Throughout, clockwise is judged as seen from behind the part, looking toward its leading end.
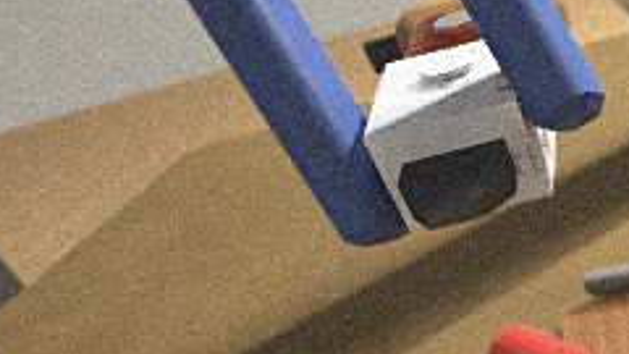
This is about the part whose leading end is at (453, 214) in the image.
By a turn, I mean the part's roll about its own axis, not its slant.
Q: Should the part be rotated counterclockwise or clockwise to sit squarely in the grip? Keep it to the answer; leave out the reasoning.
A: clockwise

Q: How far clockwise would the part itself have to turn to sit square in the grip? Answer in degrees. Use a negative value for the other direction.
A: +17.2
